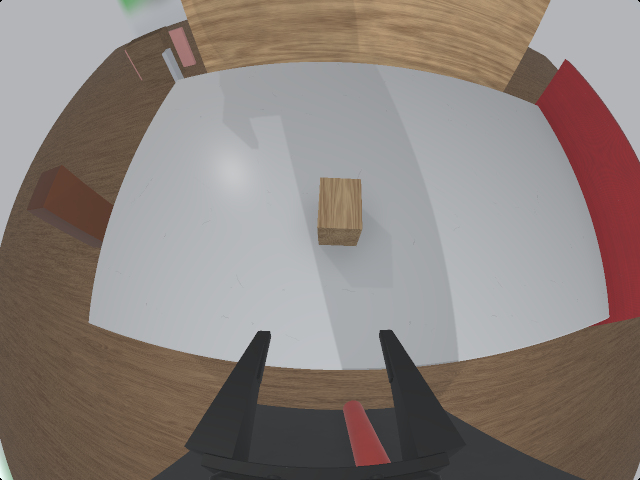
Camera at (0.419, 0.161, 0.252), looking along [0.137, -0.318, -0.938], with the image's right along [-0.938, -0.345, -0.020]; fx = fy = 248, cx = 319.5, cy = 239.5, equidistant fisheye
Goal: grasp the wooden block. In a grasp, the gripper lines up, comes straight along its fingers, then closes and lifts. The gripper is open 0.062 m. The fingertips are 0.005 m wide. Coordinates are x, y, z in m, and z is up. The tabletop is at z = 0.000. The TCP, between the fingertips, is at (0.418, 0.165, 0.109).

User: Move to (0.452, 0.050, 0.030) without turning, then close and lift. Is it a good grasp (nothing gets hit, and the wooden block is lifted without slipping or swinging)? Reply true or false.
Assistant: true
